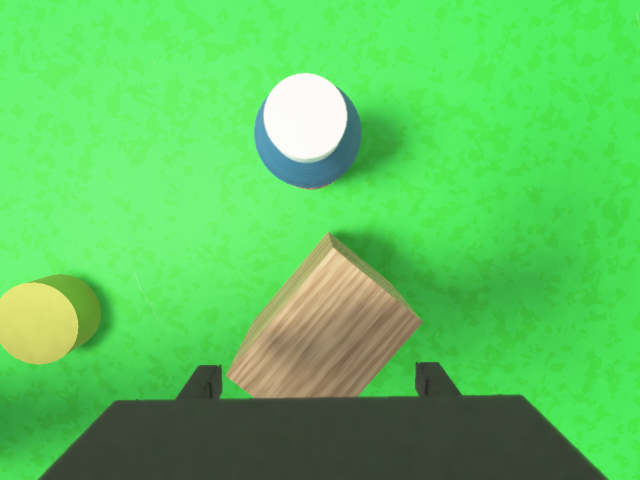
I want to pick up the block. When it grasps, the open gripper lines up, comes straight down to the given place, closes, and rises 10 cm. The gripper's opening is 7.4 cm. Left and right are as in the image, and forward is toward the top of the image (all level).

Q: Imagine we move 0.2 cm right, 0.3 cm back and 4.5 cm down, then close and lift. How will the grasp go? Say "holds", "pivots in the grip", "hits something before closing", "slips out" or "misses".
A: hits something before closing

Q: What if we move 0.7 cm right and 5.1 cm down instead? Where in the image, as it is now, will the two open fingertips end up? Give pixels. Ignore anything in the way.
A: (259, 333) and (405, 331)

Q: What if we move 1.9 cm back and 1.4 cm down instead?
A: (230, 407) and (406, 404)

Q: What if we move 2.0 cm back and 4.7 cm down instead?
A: (244, 374) and (391, 372)
